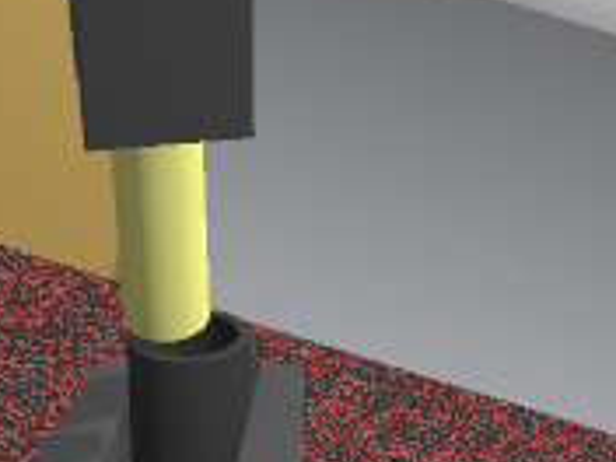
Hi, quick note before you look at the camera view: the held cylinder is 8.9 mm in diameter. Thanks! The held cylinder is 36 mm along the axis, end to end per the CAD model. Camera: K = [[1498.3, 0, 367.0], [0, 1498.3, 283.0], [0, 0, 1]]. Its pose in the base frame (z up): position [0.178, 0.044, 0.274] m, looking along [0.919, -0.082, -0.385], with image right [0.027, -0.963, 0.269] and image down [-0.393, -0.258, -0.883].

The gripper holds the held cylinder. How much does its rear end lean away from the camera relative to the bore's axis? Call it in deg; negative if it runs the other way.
-11

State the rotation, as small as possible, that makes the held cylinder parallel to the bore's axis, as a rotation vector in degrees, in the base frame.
[0, 11, -3]

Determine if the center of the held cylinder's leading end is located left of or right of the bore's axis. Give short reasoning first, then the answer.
Tip at (167, 321), bore at (189, 333)
Gap along the axis ≈ 0.8 mm
Pushed straight in, it lands at (167, 328)
Its miss has a component of 21.4 px left
Scale that way ≈ 9.53 px/mm
Offset = 21.4 / 9.53 = 2.2 mm
Answer: left

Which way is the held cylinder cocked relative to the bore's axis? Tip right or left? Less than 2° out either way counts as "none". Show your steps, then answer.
Tip at (167, 321)
20 mm back along its center line: (157, 157)
If it were straight, that would be at (161, 141)
The difference has a component of 4.3 px left
At about 10.15 px/mm, that's 4.3 / 10.15 = 0.4 mm
Its rear end leans asin(0.4 / 20) = 1° that way, so its tip points right
Answer: none

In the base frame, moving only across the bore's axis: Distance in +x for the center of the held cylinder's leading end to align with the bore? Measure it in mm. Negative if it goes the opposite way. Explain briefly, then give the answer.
Move right ≈ 2.2 mm, along [0.15, -0.96, 0.24]
Move away from the camera ≈ -1.5 mm, along [0.99, 0.15, -0.02]
x: 2.2 × 0.15 + -1.5 × 0.99 = -1.2 mm
Answer: -1.2

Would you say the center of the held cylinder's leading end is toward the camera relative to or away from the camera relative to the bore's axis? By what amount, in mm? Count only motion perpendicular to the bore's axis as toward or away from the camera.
1.5 mm away

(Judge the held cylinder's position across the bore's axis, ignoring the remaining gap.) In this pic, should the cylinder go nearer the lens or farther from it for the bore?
Nearer

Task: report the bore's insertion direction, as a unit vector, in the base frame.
[0.01, -0.24, -0.97]

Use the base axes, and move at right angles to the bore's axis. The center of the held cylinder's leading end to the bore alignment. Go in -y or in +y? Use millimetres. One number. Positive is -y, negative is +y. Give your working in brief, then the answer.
Move right ≈ 2.2 mm, along [0.15, -0.96, 0.24]
Move away from the camera ≈ -1.5 mm, along [0.99, 0.15, -0.02]
y: 2.2 × -0.96 + -1.5 × 0.15 = -2.3 mm
Answer: 2.3
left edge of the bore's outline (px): (138, 335)
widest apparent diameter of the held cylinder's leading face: 70 px
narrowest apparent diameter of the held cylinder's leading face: 41 px
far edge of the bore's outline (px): (188, 312)
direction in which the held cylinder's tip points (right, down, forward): [-0.03, 0.82, 0.57]
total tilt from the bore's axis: 11°
